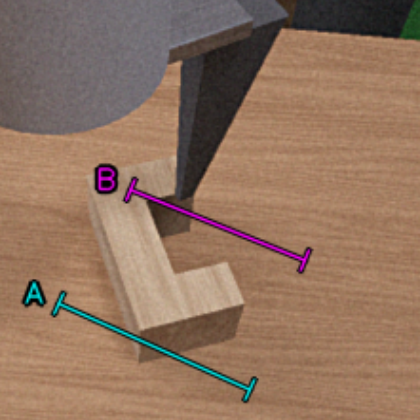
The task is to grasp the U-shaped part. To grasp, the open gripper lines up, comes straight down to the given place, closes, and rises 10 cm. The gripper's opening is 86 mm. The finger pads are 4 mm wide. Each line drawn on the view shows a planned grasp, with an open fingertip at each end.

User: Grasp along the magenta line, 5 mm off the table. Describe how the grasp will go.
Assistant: A finger catches its edge, and pushes it aside.
